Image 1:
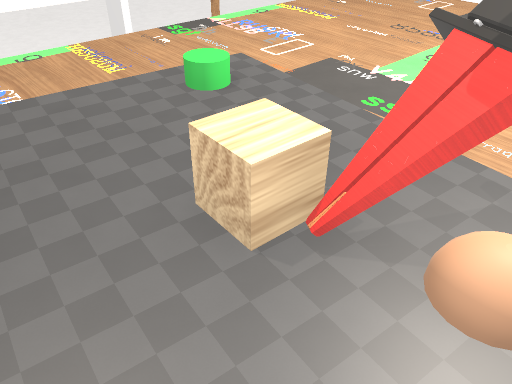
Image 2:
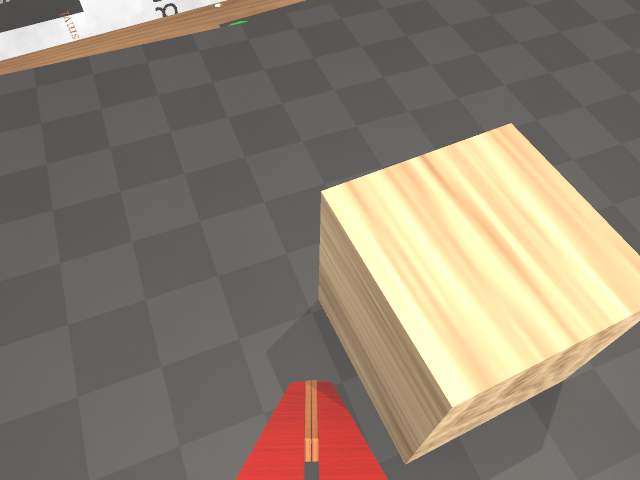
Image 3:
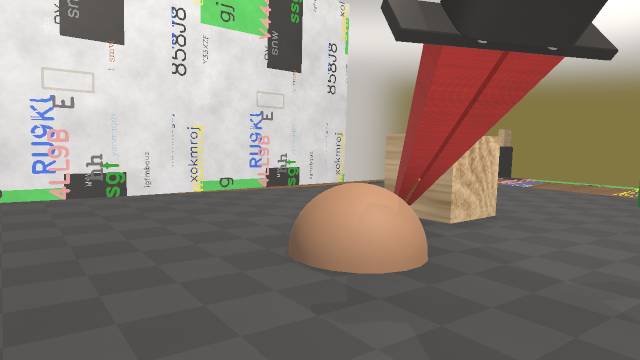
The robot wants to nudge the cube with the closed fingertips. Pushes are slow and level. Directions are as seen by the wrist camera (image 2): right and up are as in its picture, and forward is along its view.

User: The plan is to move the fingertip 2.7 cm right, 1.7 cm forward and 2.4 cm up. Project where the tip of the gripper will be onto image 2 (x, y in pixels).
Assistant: (397, 295)

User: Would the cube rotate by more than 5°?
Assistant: Yes.

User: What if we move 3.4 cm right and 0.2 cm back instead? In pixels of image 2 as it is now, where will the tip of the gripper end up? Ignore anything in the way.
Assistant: (434, 391)

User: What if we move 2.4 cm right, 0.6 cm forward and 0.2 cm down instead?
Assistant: (396, 390)
